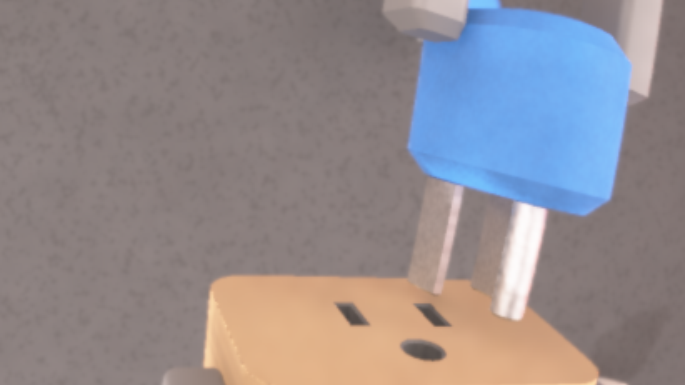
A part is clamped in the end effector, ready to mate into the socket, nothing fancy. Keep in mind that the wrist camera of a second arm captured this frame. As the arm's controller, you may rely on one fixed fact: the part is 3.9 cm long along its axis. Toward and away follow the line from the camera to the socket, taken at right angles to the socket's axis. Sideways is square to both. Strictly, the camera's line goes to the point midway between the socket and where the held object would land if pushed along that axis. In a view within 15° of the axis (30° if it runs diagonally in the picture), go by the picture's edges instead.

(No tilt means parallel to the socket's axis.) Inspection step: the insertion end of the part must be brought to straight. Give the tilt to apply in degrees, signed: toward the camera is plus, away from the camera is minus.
-9°
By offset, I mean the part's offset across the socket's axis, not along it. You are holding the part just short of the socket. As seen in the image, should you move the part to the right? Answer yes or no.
No
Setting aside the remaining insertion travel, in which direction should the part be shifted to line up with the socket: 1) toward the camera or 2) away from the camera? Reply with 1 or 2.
1
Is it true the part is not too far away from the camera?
No
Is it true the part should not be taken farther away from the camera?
Yes
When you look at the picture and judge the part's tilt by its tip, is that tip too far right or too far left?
The tip is too far left.
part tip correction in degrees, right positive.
2
